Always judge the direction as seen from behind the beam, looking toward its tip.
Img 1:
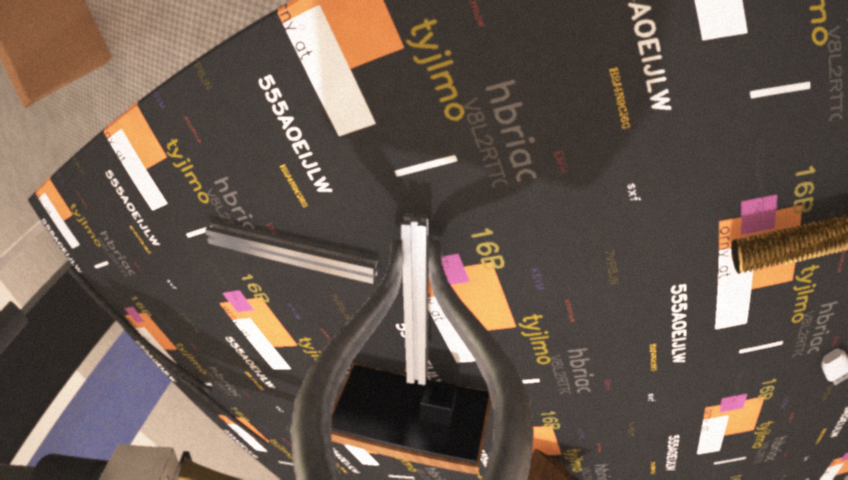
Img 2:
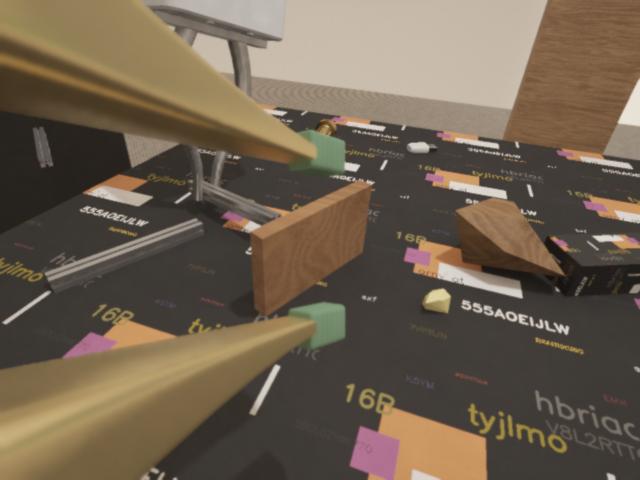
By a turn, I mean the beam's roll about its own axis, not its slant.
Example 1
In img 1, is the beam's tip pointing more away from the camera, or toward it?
Away
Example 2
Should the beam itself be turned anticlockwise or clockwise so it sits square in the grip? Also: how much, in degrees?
Anticlockwise, 8.9 degrees
